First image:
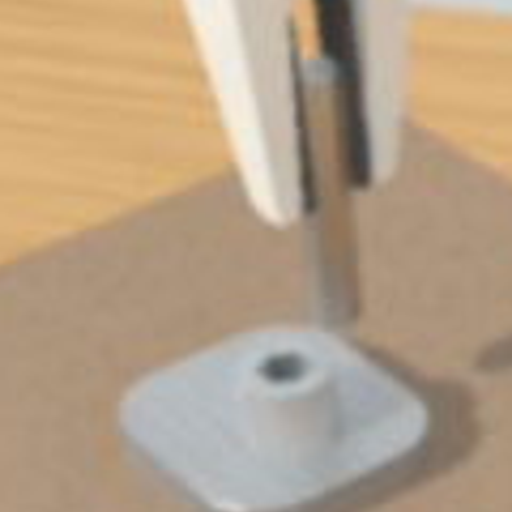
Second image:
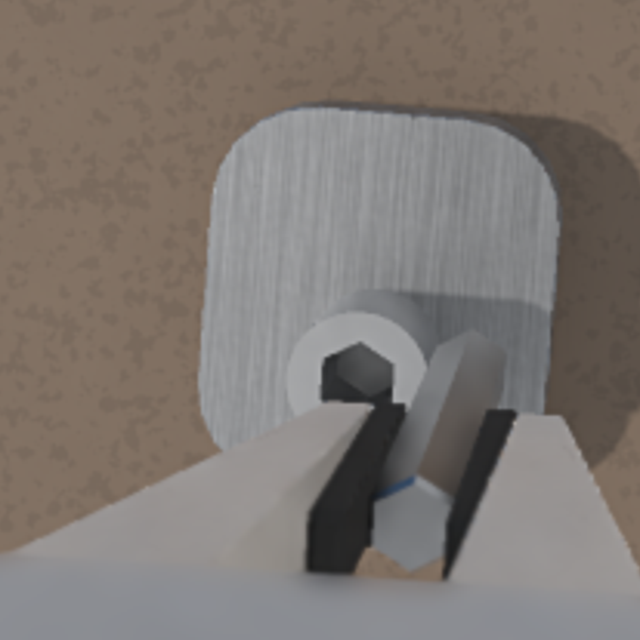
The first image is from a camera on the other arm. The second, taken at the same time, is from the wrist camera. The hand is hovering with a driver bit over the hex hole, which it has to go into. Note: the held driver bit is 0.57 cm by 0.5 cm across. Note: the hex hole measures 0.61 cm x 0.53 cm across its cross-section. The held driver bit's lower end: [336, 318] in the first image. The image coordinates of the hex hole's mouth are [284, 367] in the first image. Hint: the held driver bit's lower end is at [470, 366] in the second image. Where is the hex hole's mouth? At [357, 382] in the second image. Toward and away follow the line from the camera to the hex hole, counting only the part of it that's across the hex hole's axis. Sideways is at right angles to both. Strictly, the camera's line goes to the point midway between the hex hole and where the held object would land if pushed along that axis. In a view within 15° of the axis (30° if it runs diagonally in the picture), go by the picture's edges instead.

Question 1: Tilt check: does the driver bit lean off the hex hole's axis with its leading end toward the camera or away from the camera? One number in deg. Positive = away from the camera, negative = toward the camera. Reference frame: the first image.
1
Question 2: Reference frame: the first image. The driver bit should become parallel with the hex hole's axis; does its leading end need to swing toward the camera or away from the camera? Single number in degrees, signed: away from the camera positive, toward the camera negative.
-1
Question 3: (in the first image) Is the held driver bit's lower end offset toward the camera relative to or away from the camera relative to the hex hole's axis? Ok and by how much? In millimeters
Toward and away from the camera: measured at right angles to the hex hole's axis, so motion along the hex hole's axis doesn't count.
away, 6.2 mm
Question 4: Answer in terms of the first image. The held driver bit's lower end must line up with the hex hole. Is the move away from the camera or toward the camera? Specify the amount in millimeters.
toward, 6.2 mm
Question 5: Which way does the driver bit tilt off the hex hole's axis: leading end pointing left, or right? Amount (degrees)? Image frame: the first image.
left, 1°
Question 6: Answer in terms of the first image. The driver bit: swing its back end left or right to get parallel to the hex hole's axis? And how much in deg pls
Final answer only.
left, 1°
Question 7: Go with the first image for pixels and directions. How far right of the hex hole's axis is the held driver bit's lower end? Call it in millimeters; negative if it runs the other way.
6.0
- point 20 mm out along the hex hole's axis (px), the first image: [264, 203]
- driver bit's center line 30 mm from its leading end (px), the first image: [314, 69]
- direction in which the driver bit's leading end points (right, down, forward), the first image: [0.05, 0.79, 0.61]
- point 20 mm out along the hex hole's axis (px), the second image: [301, 470]
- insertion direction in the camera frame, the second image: [0.02, -0.05, 1.00]
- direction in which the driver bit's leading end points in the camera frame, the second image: [0.02, -0.08, 1.00]
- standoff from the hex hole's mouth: 1.4 mm
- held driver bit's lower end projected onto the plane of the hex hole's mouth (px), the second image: [472, 361]
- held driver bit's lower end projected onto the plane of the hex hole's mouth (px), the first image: [337, 329]
